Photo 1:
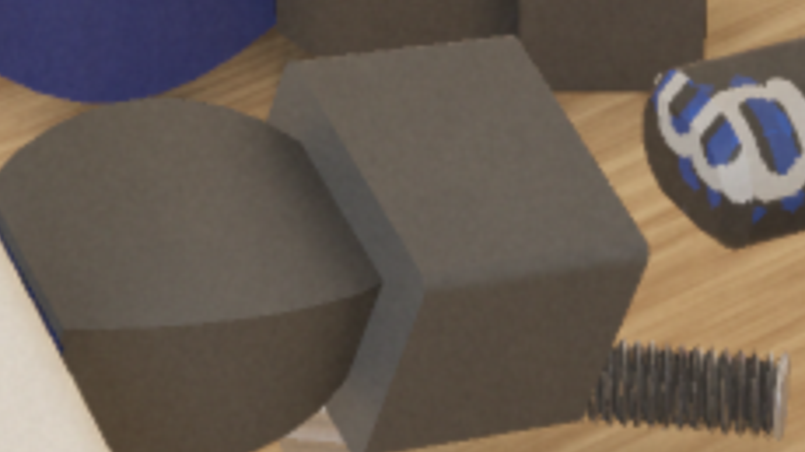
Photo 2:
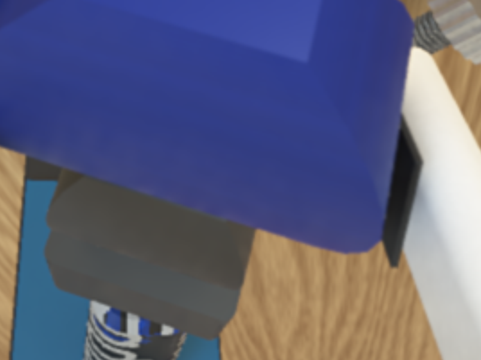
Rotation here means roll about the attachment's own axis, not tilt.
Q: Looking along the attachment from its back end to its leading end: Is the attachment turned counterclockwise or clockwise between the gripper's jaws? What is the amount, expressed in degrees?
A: 18° clockwise

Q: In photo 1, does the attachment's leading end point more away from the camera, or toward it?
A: Away
